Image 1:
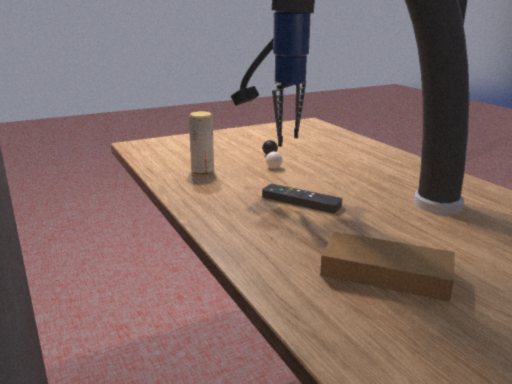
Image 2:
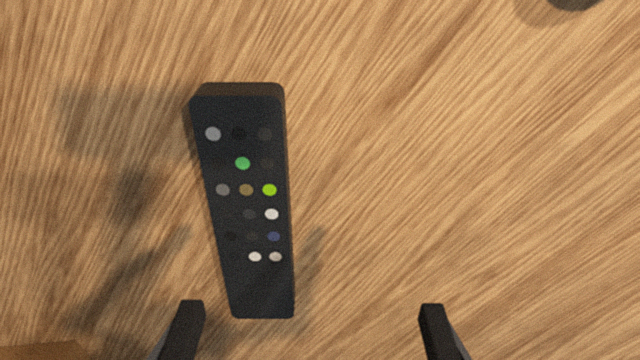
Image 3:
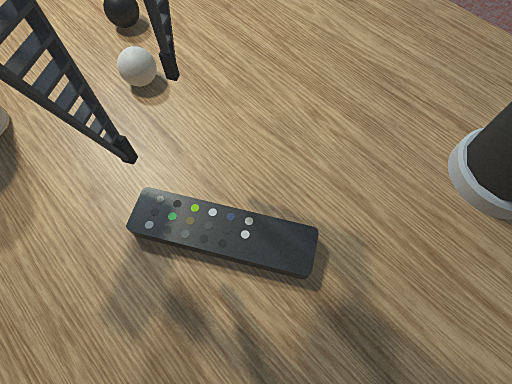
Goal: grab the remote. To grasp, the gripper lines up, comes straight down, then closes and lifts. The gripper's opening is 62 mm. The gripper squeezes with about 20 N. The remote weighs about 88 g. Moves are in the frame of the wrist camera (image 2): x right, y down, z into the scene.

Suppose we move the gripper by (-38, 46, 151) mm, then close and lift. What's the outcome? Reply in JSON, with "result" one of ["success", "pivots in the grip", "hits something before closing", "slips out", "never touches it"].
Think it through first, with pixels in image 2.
Open fingertips: (216, 300) and (306, 301)
Their height above the table: 6 mm
Way in: clear.
The fingers overlap it by 11 mm from their tips.
Width at the pads: 41 mm
Once gripped, the pads press on it head-on.
Weight: about 88 g
Center of mass: (253, 220), 73 mm horizontally from the middle of where it's gripped
The pads can hold that.
Answer: {"result": "success"}

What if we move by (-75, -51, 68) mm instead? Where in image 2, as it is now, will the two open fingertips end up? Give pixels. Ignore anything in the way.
(89, 149) and (222, 152)

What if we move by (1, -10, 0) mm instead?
(208, 271) and (421, 275)

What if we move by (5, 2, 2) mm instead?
(225, 310) and (434, 313)

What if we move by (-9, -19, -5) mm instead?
(166, 245) and (389, 249)

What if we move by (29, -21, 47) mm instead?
(311, 217) and (460, 220)

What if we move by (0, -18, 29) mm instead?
(230, 232) and (398, 235)
